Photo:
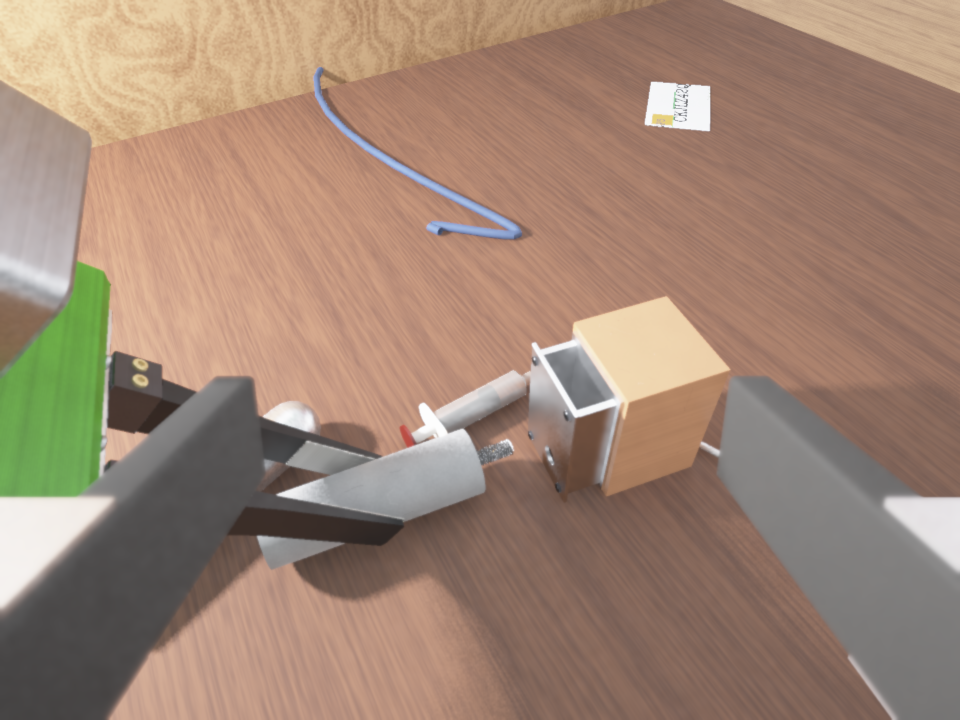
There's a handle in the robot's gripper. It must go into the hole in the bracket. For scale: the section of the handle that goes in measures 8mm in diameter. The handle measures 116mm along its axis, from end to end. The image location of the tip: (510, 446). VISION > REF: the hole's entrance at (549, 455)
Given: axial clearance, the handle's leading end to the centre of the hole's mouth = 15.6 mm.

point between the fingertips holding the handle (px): (384, 499)
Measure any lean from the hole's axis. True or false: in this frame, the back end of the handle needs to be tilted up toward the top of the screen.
True
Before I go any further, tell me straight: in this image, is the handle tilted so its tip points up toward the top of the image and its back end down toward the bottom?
Yes
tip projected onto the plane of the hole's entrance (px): (540, 437)
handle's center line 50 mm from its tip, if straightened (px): (408, 479)
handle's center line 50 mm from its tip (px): (410, 483)
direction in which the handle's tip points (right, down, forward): [0.92, -0.29, 0.26]
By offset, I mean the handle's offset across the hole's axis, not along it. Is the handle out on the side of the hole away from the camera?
Yes
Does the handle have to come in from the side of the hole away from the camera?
Yes
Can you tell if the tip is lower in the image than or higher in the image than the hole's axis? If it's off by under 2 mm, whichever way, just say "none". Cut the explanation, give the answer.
higher
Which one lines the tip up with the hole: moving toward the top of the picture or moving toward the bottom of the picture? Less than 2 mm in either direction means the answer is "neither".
down
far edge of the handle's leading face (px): (508, 447)
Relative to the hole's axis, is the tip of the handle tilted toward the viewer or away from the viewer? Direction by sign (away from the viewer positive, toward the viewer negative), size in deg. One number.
+2.3
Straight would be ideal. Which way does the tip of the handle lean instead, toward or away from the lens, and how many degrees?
Away from the lens, 2.3°
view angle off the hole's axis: 74.0 degrees
